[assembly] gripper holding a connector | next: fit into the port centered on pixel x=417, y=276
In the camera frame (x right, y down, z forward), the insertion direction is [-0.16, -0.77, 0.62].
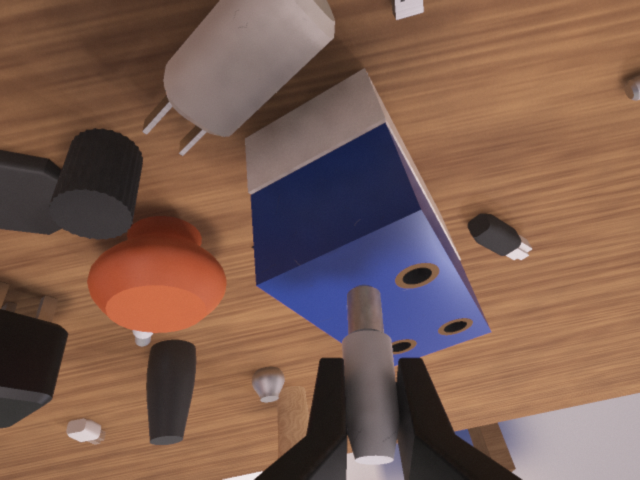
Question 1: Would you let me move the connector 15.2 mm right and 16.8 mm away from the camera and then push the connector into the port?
Not yet. Tilt the connector's tail end 9° right and 4° away from the camera, pivoting on its leading end. Then make that move, and push it straight in.
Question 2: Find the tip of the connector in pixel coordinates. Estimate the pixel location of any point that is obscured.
(363, 291)
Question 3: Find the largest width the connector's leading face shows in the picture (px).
23
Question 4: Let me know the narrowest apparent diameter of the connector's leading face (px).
12
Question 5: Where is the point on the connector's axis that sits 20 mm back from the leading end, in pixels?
(368, 366)
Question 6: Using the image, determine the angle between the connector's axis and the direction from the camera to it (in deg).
58
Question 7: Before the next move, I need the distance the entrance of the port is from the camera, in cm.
12.7 cm
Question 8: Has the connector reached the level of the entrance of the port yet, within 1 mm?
No
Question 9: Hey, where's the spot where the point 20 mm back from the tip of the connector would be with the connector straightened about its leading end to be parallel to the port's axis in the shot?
(382, 366)
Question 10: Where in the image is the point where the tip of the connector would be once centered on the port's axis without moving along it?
(427, 304)
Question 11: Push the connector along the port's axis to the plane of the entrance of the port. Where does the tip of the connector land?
(355, 261)
